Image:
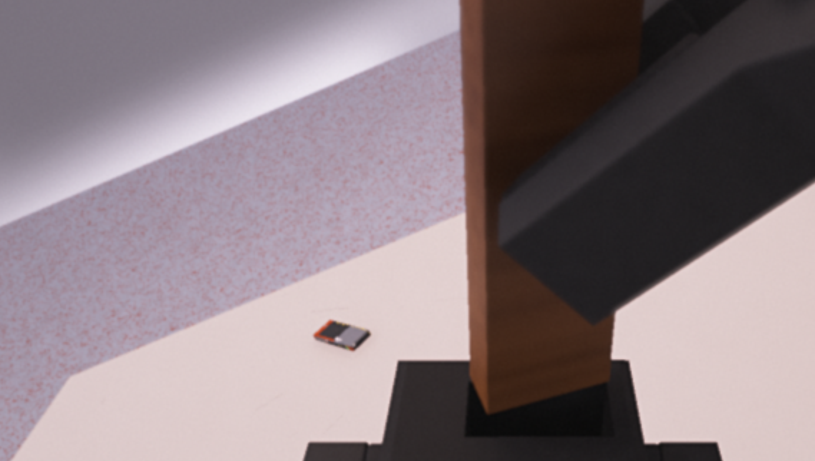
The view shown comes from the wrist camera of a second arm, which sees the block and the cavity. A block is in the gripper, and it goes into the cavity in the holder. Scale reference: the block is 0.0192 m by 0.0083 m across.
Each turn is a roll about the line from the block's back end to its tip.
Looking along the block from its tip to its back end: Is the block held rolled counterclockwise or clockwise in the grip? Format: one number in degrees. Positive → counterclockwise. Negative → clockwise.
-20
